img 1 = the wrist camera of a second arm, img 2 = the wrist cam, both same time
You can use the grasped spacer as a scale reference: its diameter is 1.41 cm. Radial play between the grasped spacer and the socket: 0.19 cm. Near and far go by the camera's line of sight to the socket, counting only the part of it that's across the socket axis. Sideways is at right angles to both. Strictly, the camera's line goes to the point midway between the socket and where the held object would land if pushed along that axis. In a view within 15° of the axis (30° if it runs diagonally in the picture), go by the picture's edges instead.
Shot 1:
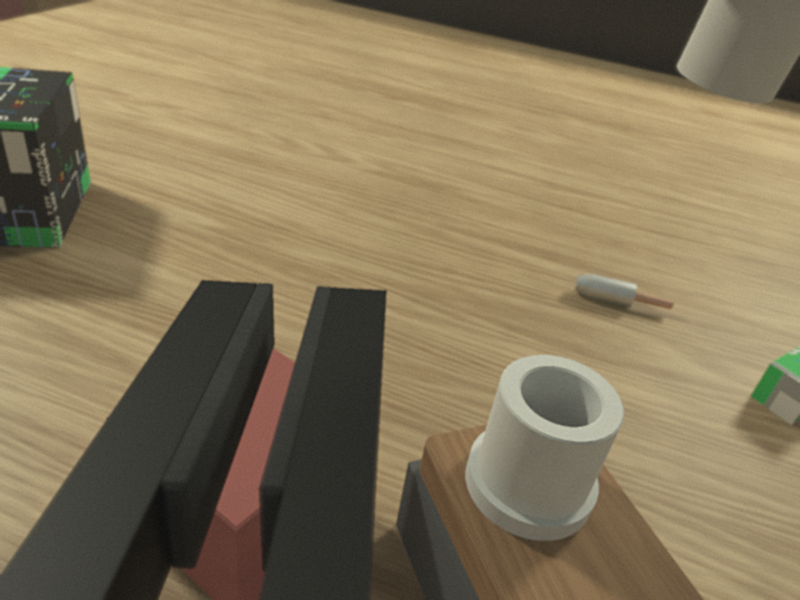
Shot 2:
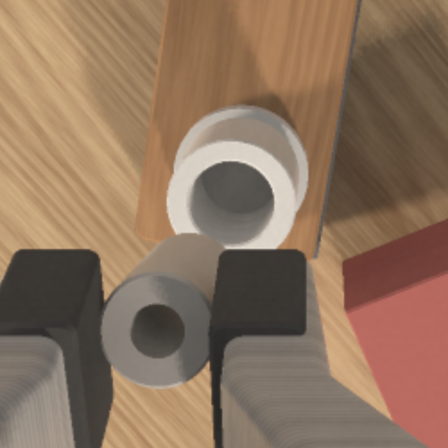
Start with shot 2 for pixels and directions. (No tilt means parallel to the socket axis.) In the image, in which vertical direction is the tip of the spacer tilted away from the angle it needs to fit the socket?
Down

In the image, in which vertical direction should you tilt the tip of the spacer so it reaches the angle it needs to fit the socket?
Up

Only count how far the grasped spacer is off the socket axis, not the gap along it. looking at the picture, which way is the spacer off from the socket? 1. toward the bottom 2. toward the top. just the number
2

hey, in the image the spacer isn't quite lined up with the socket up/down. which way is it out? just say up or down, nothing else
up

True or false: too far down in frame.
False

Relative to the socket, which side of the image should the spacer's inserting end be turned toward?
Left

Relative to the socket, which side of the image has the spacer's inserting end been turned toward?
Right

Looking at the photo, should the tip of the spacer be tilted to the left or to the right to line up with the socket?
To the left.
